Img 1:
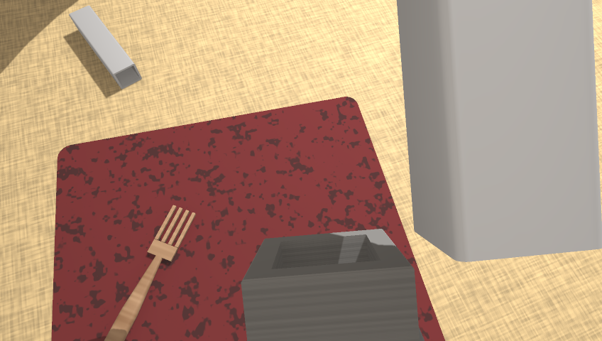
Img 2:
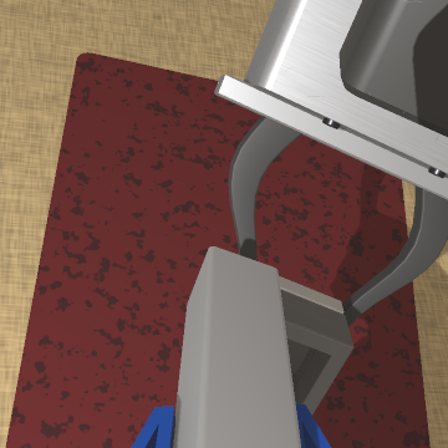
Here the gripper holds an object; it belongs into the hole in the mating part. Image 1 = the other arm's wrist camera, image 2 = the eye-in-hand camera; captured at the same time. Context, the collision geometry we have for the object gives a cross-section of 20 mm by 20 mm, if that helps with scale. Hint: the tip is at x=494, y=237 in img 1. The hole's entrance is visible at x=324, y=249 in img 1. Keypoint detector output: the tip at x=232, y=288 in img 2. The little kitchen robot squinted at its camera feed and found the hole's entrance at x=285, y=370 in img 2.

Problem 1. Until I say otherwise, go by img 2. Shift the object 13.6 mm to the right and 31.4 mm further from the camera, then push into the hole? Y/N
No. Roll the object 3° clockwise, as seen from its tail end. Then make that move, and push it straight in.
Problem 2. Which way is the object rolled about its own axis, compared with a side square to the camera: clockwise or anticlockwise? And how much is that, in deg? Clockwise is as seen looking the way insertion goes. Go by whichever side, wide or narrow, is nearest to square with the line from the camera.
clockwise, 21°
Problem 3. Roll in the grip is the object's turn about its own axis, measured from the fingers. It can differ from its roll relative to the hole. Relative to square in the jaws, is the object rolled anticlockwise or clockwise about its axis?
clockwise
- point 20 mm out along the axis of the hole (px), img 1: x=315, y=157
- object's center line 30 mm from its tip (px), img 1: x=482, y=44
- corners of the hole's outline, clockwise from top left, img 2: x=268, y=331, x=331, y=355, x=300, y=407, x=239, y=385
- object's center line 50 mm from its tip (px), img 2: x=232, y=391
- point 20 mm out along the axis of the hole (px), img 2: x=289, y=409
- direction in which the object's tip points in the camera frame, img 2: [0.00, -0.54, 0.84]
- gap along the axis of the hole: 5.6 mm
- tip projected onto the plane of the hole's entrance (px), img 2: x=232, y=280
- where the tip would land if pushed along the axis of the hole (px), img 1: x=496, y=272
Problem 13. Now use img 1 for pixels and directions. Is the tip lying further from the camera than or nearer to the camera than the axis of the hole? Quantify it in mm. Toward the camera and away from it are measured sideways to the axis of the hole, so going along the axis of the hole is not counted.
nearer, 15.8 mm
